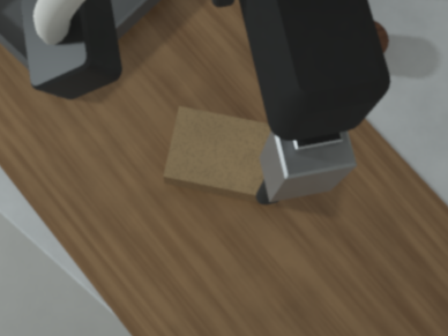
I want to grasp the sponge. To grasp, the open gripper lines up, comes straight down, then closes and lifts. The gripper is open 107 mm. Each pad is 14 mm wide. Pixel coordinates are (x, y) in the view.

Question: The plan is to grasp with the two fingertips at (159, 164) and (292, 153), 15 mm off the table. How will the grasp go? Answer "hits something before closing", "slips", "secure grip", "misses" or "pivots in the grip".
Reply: secure grip
